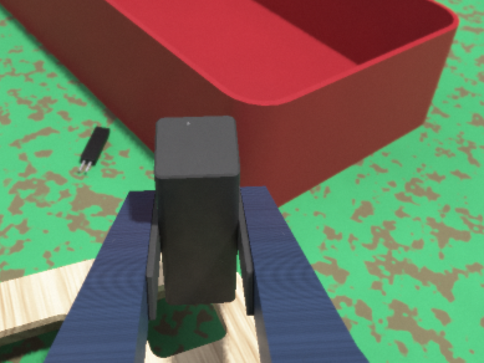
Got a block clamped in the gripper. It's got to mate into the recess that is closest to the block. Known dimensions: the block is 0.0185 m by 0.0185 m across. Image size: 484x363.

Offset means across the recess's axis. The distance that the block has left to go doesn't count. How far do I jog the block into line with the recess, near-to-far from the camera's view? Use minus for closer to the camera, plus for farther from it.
-4 mm

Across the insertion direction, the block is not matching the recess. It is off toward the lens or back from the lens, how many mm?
Back from the lens, 4 mm.

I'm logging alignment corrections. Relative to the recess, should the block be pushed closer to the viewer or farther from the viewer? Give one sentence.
It should be pushed closer to the viewer.

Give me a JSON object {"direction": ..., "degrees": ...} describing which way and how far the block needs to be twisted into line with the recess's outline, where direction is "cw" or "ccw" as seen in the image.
{"direction": "ccw", "degrees": 20}

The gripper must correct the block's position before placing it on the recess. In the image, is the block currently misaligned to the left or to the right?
To the right

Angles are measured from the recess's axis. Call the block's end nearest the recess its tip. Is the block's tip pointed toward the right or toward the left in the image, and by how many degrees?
Toward the right, 5°

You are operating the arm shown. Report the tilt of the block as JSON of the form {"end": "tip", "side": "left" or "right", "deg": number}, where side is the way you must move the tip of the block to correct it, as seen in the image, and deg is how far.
{"end": "tip", "side": "left", "deg": 5}

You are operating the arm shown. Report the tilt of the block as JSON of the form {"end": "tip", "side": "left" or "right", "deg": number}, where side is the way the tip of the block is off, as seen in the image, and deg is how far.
{"end": "tip", "side": "right", "deg": 5}

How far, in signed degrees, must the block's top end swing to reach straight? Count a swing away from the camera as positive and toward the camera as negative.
+7°

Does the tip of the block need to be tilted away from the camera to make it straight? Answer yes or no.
no

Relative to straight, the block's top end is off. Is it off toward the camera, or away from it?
toward
